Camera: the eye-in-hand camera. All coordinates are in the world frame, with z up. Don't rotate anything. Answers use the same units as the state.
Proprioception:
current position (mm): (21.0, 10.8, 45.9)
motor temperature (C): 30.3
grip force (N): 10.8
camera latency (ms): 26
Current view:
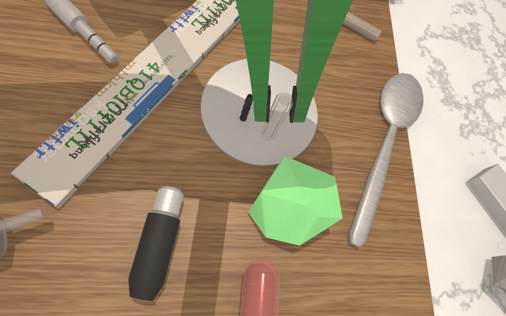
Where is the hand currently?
(21.0, 10.8, 45.9)

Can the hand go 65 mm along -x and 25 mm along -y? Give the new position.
(-44.0, -14.2, 45.9)
